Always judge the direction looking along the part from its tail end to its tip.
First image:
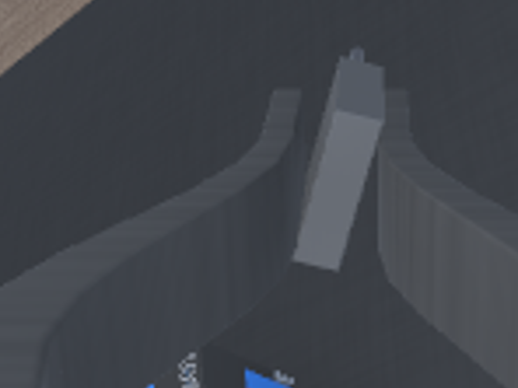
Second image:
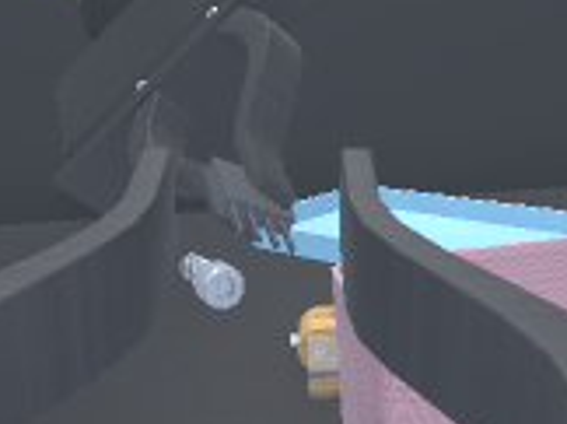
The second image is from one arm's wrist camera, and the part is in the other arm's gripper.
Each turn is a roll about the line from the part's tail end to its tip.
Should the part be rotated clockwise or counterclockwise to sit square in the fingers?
counterclockwise
